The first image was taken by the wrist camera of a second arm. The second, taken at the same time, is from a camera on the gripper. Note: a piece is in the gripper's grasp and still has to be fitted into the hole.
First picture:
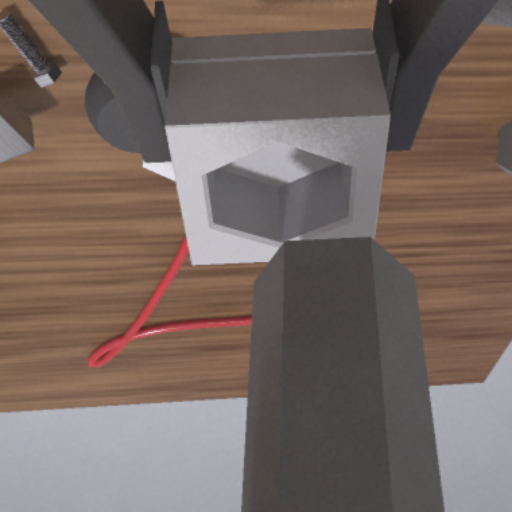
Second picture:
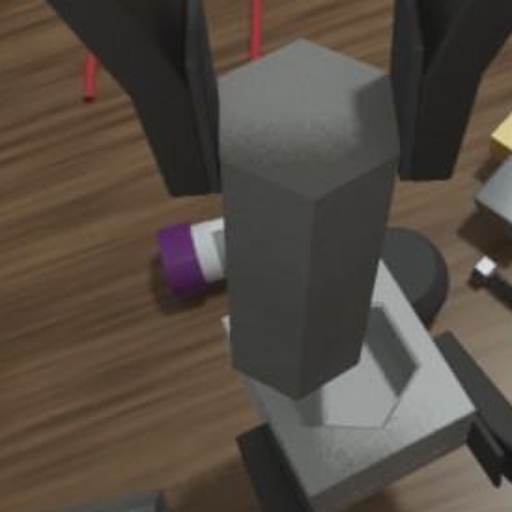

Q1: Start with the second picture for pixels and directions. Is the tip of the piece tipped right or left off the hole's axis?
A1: left
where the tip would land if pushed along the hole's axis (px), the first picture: [325, 214]
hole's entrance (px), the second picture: [344, 362]
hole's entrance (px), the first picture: [280, 199]

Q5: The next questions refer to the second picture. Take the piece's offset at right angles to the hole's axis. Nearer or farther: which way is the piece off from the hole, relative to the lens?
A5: Farther

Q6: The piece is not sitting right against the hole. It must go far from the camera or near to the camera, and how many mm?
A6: Near to the camera, by 1.2 mm.

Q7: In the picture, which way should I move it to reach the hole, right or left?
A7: right

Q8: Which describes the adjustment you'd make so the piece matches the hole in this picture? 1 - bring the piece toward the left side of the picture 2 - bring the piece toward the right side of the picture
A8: 2
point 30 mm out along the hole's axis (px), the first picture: [287, 317]
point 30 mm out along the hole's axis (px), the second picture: [344, 313]
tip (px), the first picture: [332, 278]
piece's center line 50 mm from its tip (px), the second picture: [300, 226]
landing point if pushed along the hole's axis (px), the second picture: [296, 359]
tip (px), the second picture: [293, 331]

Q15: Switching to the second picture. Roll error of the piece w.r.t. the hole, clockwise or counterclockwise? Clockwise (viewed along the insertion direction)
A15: clockwise

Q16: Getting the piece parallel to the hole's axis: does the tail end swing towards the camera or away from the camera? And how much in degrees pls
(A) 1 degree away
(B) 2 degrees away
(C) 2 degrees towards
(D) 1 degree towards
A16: C

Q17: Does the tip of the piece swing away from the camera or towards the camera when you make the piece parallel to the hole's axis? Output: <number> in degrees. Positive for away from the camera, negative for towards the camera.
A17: +2
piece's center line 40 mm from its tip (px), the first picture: [339, 472]

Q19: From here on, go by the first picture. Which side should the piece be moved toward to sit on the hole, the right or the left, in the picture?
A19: left

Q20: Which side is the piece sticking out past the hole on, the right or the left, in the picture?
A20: right
